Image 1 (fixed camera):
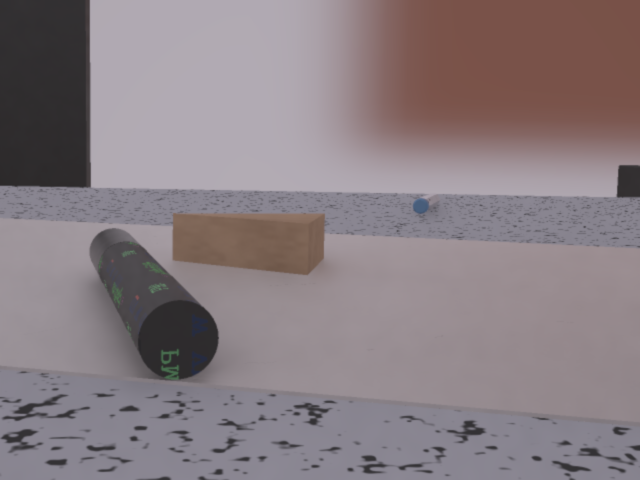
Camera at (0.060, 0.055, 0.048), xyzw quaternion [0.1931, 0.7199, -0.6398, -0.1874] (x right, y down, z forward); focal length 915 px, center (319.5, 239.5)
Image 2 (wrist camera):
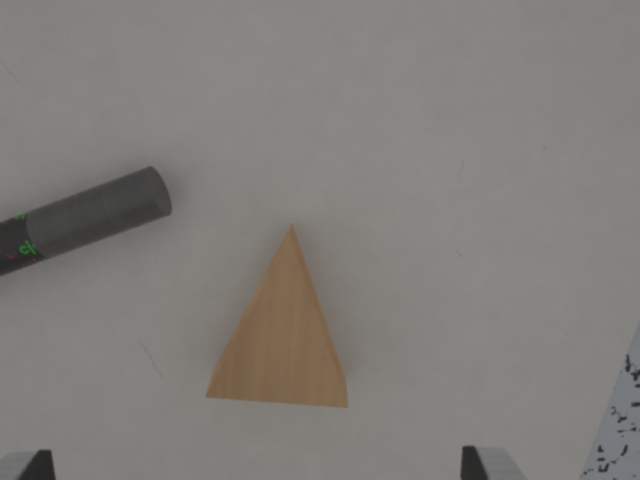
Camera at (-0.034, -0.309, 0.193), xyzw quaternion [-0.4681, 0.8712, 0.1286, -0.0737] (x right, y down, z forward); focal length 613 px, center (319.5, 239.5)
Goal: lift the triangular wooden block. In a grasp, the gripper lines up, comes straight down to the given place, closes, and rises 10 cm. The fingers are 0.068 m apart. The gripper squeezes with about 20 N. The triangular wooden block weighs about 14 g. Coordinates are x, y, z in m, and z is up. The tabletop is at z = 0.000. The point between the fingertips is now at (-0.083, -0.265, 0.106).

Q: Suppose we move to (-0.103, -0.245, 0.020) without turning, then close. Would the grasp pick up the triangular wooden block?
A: No

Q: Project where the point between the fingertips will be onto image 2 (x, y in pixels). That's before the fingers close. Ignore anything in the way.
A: (266, 360)
